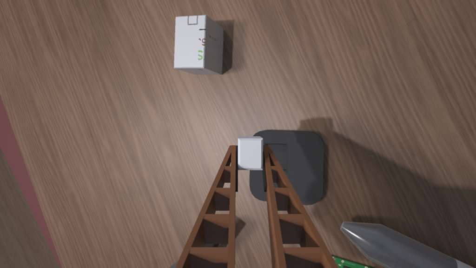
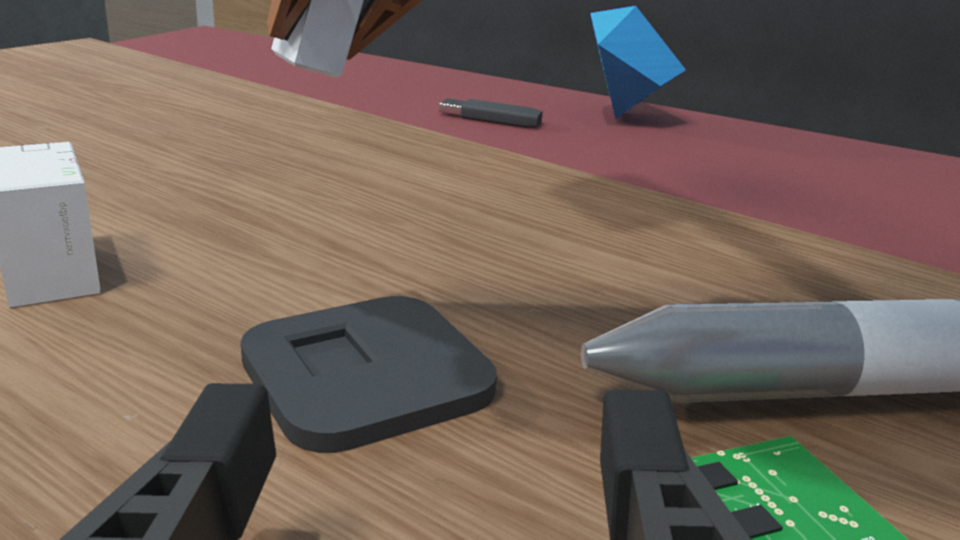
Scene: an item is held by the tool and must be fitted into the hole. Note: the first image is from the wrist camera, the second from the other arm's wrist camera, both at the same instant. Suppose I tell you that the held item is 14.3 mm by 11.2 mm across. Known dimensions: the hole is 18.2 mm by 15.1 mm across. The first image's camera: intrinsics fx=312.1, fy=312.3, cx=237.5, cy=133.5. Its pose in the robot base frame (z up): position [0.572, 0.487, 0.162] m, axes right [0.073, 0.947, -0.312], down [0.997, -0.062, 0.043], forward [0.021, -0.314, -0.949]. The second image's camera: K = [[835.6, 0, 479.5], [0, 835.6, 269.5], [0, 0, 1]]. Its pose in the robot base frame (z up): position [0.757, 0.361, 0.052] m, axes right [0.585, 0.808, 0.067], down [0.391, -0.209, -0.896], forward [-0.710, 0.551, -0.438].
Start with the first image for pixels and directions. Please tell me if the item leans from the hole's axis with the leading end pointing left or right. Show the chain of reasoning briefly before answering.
Leading end at (249, 150)
20 mm back along its center line: (250, 154)
If it were straight, that would be at (236, 154)
The difference has a component of 13.2 px right
At about 2.12 px/mm, that's 13.2 / 2.12 = 6.2 mm
Its tail end leans asin(6.2 / 20) = 18° that way, so its leading end points left
=> Left

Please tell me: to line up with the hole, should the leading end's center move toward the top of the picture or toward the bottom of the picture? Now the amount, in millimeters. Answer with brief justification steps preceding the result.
Leading end at (249, 150), hole at (275, 157)
Gap along the axis ≈ 67.3 mm
Pushed straight in, it lands at (275, 141)
Its miss has a component of 15.8 px toward the top of the picture
Scale that way ≈ 1.39 px/mm
Offset = 15.8 / 1.39 = 11.4 mm
=> 11.4 mm down

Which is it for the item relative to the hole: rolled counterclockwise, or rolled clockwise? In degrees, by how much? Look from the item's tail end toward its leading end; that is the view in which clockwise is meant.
1 degree counterclockwise
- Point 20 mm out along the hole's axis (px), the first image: (269, 160)
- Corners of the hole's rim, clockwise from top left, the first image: (265, 144), (286, 145), (286, 170), (265, 169)
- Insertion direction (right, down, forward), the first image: [0.31, -0.04, 0.95]
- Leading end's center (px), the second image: (305, 65)
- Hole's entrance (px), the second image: (330, 348)
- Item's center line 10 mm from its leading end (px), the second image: (317, 21)
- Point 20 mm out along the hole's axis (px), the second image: (330, 276)
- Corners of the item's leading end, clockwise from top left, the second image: (275, 54), (313, 65), (335, 77), (295, 66)
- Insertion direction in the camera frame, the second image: [-0.07, 0.90, 0.44]
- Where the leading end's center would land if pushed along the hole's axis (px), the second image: (311, 327)

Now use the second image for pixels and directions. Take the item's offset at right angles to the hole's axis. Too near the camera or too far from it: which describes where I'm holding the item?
Too far from it.
